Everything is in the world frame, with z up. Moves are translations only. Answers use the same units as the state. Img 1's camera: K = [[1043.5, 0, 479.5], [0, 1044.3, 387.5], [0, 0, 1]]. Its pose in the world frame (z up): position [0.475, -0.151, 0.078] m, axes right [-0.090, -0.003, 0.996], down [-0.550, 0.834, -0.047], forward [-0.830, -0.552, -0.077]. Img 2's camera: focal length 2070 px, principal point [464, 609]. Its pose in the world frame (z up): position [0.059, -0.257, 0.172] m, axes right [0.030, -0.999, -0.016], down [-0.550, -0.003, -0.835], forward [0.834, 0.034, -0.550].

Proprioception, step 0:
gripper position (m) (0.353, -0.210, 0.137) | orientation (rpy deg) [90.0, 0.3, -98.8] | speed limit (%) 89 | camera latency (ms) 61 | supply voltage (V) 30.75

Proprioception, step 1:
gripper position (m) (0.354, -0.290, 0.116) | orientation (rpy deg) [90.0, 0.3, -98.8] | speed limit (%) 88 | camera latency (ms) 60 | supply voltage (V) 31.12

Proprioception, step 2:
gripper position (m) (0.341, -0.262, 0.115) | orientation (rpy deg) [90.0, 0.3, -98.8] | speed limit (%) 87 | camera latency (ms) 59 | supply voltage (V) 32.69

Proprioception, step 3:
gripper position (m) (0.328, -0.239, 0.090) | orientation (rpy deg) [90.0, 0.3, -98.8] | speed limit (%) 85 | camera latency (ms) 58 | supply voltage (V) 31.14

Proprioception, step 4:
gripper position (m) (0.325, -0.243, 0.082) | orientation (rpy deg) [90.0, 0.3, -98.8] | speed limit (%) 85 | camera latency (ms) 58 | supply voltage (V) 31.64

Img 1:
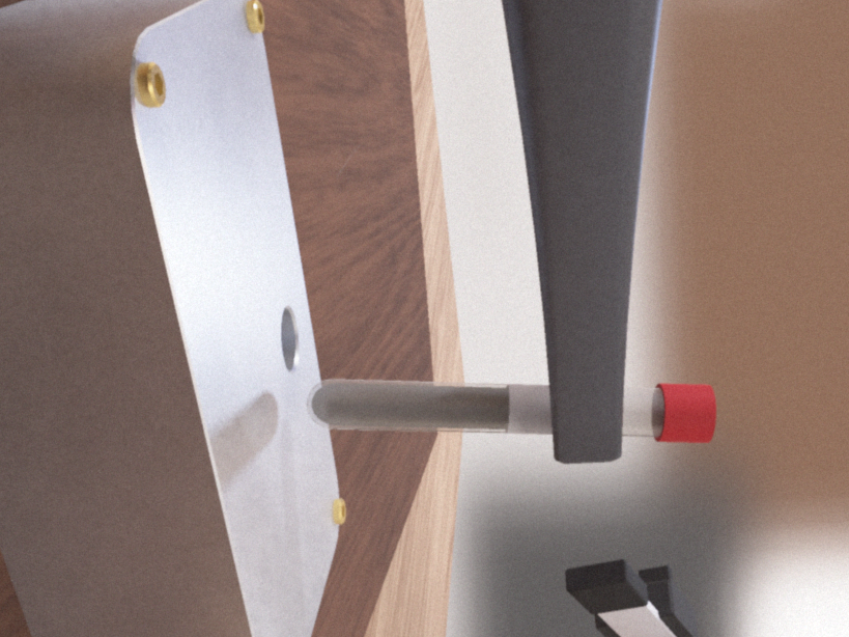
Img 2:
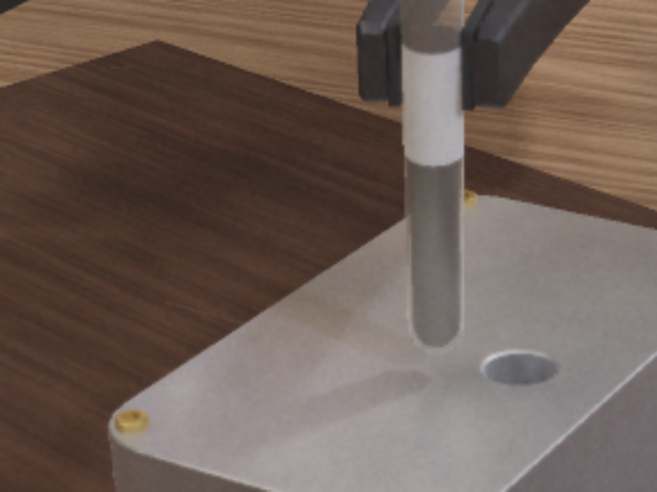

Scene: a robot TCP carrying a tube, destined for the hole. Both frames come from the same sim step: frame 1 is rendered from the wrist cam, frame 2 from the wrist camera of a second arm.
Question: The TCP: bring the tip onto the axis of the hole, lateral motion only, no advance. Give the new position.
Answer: (0.326, -0.255, 0.082)

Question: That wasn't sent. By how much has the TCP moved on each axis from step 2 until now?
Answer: (-0.016, 0.019, -0.033)

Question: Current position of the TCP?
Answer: (0.325, -0.243, 0.082)
